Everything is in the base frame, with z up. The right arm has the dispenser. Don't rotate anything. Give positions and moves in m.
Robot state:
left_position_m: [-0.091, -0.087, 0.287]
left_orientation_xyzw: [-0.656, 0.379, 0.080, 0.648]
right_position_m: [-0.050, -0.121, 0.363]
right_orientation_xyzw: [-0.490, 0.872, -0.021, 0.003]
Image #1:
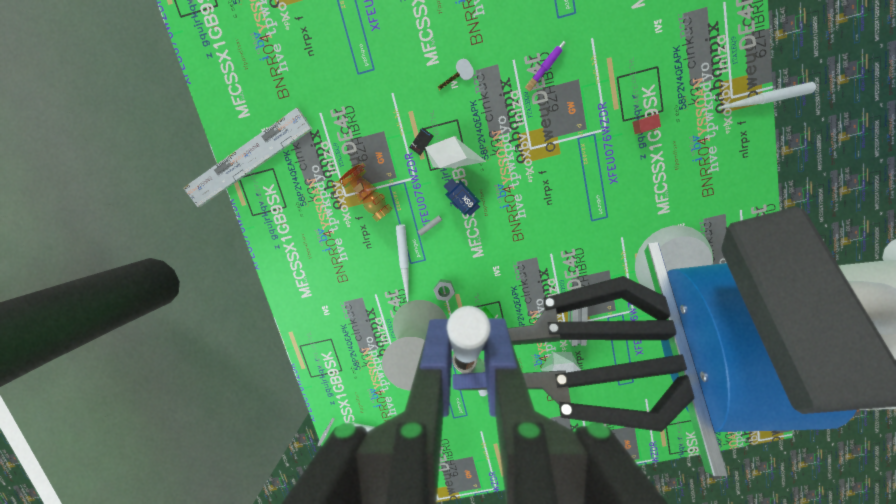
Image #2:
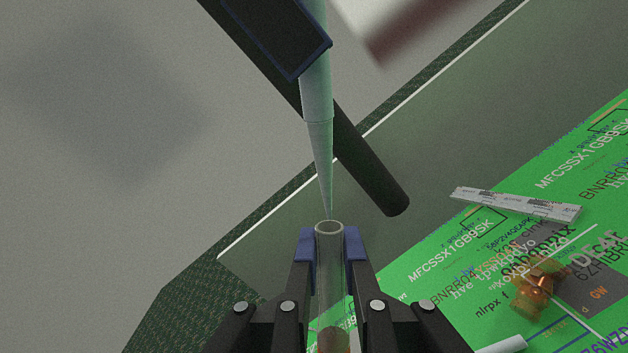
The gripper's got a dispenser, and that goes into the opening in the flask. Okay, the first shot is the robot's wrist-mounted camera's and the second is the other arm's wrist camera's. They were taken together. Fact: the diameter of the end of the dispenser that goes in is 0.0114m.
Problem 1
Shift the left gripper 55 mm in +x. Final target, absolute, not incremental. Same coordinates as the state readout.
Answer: [-0.036, -0.087, 0.287]
